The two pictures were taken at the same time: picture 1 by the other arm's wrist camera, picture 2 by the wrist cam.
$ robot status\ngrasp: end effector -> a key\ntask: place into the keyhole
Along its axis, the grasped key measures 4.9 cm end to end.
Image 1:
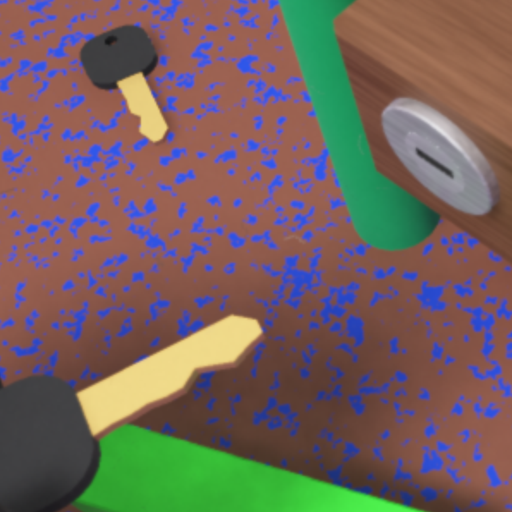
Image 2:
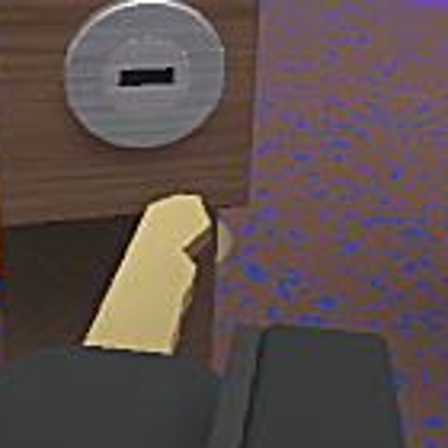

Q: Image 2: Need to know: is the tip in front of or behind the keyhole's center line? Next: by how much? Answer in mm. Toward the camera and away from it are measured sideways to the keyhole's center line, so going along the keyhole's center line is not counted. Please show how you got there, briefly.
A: Image 2: tip at (189, 203), keyhole at (147, 77)
Image 1: tip at (260, 328), keyhole at (434, 163)
Let g be the gap along the axis, d the offset away from image 2's camera, and s the offset to the right in image 2
s ≈ 0.5 mm
In image 2 it looks 15.6 mm out along the axis: 0.42 g + 0.91 d = 15.6
In image 1 it looks 38.2 mm out along the axis: 0.94 g + 0.25 d - 0.25 s = 38.2
Solving: g = 41.3 mm, d = -1.9 mm
So: In front, 1.9 mm
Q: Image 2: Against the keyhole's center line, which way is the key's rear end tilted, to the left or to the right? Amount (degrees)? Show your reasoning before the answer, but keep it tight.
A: Tip at (189, 203)
30 mm back along its center line: (120, 381)
If it were straight, that would be at (244, 385)
The difference has a component of 118.1 px to the left
At about 12.0 px/mm, that's 118.1 / 12.0 = 9.8 mm
Its rear end leans asin(9.8 / 30) = 19° that way, so its tip points to the right
So: Left, 19°
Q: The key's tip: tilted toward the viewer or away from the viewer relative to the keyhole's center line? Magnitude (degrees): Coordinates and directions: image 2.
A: Away, 7°
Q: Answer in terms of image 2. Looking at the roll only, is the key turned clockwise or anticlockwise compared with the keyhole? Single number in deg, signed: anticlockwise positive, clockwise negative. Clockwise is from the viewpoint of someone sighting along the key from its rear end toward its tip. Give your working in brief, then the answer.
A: Across its tip, its midline runs from (178, 202) to (199, 204)
Matched to the keyhole, that would run from (178, 202) to (199, 204)
So it's rolled about 0°
So: 0
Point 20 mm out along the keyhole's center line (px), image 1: (356, 241)
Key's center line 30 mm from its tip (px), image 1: (74, 425)
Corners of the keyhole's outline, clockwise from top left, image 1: (415, 146), (452, 171), (454, 180), (417, 155)
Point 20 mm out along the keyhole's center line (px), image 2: (164, 134)
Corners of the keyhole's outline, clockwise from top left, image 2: (119, 69), (175, 67), (174, 84), (119, 86)
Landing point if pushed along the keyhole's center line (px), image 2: (147, 66)
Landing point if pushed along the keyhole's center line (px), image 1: (433, 157)
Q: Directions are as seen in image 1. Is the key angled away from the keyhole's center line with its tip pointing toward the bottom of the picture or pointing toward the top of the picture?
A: Down
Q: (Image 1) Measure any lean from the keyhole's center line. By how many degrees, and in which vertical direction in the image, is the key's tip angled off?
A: 18° down
